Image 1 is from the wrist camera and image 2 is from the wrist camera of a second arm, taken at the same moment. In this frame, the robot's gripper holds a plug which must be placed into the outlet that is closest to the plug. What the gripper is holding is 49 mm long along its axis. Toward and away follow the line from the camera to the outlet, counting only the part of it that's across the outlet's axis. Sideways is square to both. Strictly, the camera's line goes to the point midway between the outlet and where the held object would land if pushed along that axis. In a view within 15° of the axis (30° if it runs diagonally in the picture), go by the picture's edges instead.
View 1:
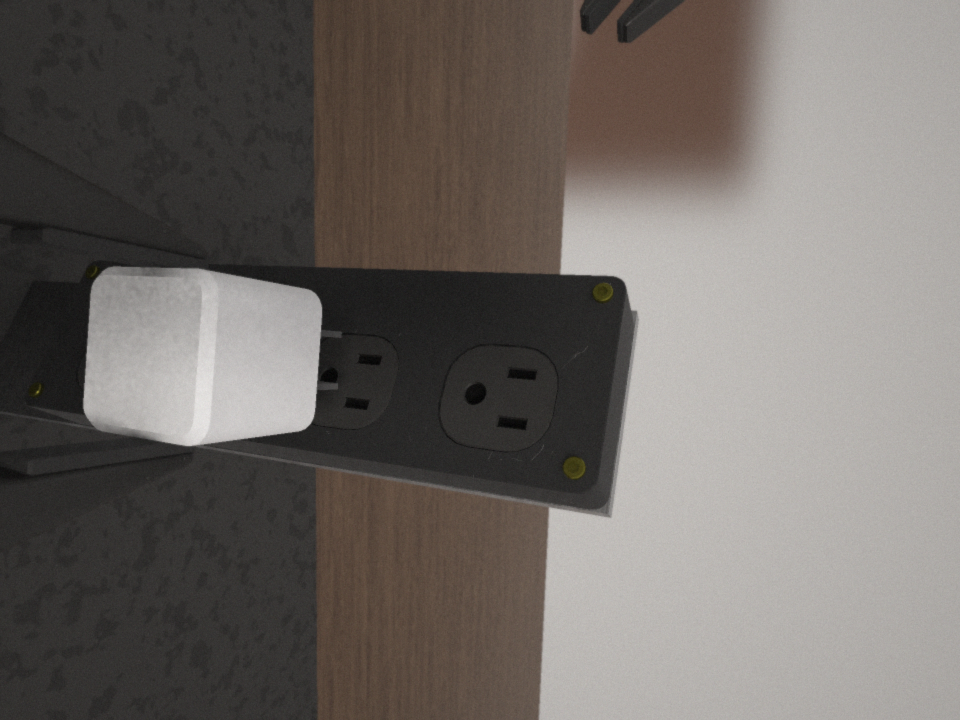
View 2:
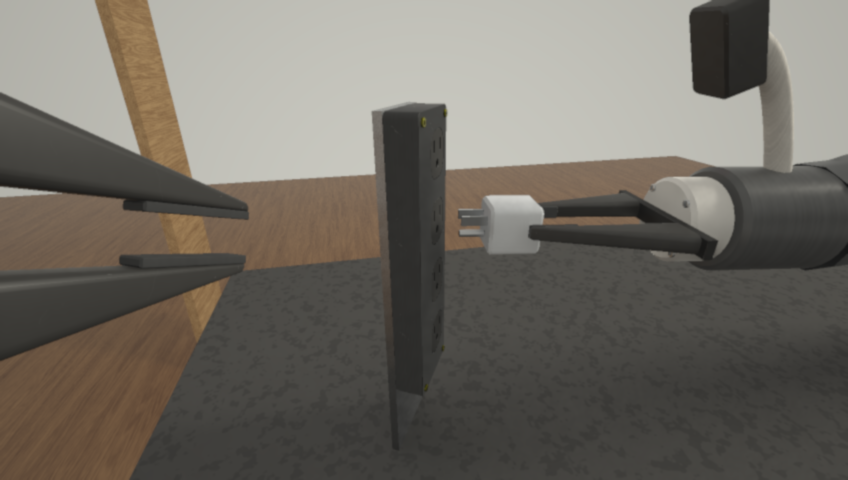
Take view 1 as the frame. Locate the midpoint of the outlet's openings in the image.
x=346, y=379
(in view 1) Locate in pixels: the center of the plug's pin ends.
x=313, y=358
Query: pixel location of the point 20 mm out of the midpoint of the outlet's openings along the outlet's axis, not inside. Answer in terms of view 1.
x=305, y=350
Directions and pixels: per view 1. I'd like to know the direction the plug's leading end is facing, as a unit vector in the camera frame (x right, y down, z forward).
[0.38, 0.02, 0.92]
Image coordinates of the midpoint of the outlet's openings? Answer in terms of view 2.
x=437, y=220
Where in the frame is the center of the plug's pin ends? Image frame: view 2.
x=459, y=225
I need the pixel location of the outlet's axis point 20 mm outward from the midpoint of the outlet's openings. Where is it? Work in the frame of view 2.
x=467, y=224
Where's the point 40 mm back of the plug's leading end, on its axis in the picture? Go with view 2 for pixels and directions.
x=520, y=224
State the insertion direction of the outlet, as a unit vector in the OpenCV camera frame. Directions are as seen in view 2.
[-0.95, -0.11, 0.29]
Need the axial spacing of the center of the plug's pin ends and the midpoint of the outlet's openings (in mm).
15 mm
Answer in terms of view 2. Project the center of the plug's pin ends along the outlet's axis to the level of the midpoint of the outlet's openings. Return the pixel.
x=437, y=222
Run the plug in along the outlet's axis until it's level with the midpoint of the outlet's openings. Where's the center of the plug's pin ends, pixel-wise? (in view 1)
x=342, y=378
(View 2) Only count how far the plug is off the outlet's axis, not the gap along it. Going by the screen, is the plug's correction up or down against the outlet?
The correction is up on the screen.
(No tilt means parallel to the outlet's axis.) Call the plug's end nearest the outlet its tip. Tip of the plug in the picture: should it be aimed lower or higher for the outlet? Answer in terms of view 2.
higher
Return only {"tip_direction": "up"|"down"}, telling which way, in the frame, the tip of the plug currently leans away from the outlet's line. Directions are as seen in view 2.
{"tip_direction": "down"}
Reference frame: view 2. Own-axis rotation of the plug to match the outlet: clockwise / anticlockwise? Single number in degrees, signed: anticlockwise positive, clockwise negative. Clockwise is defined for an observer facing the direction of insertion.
0
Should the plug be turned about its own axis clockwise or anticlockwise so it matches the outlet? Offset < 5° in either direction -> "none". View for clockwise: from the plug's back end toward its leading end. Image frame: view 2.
none
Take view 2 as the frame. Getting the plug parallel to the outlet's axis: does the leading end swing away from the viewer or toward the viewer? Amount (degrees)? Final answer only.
Away, 21°
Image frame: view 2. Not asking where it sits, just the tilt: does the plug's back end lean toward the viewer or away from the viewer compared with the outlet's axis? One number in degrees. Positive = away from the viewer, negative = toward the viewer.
21
